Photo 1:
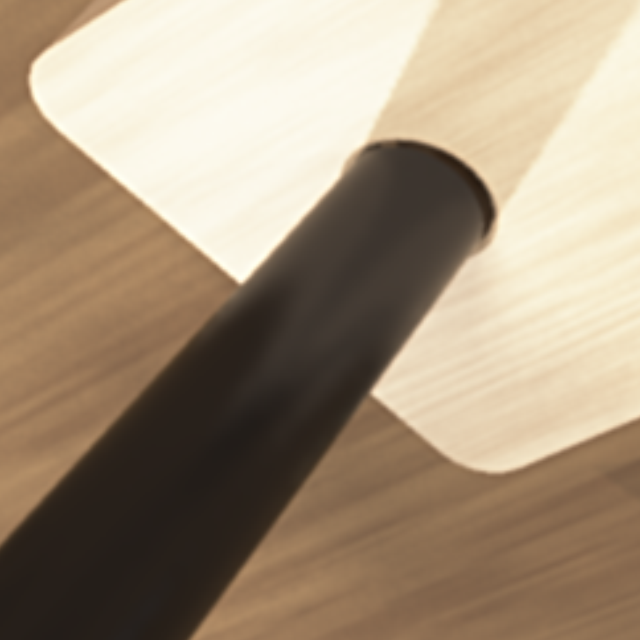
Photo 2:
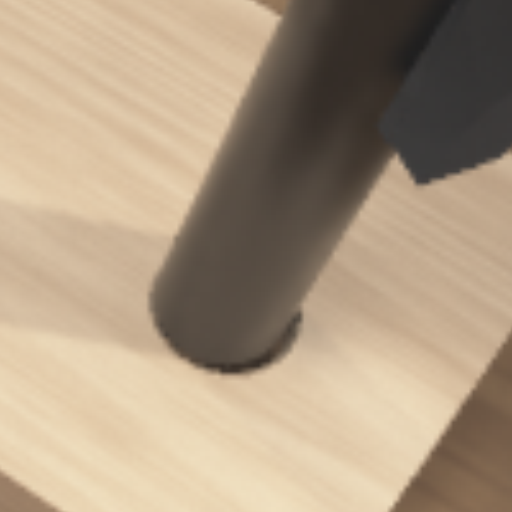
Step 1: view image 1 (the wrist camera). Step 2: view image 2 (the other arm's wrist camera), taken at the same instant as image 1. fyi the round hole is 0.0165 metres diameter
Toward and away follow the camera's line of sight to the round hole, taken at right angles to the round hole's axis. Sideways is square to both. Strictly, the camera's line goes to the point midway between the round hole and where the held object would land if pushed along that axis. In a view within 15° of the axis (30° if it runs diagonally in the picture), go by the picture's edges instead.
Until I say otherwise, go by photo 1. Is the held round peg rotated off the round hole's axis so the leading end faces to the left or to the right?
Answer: Right
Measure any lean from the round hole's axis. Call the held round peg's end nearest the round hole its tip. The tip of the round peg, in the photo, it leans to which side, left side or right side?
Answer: right
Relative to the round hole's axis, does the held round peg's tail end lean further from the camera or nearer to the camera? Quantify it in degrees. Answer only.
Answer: Nearer, 1 degree
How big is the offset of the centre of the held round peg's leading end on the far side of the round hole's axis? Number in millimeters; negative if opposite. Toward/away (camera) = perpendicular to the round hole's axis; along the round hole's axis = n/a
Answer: -0.9
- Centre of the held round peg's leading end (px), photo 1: x=414, y=207
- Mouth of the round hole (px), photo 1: x=419, y=202
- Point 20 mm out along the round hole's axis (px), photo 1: x=360, y=316
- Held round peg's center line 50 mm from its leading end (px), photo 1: x=166, y=509
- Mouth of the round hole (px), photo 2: x=225, y=308
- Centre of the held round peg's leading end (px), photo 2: x=221, y=300
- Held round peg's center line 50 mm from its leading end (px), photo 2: x=316, y=127
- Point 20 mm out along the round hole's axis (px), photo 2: x=264, y=226
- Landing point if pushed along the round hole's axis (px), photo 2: x=217, y=308
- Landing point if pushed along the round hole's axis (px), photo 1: x=420, y=196
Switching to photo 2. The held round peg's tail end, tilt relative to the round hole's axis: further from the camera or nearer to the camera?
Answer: Nearer
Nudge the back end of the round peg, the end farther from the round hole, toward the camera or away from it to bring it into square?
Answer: Away from it
